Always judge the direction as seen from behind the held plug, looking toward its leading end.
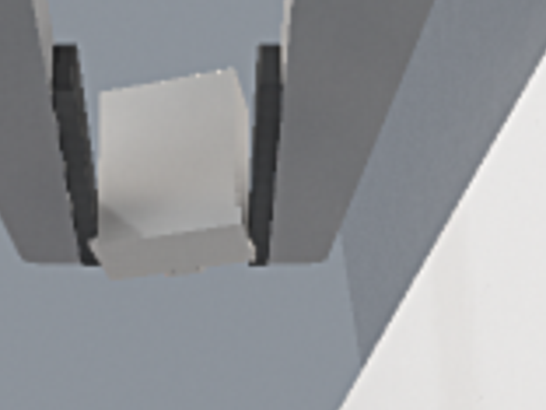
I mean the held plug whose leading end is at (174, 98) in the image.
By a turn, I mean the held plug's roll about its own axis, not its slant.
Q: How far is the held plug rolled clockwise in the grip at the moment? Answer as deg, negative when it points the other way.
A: -14

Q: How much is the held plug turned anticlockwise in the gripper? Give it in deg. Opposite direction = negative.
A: +14
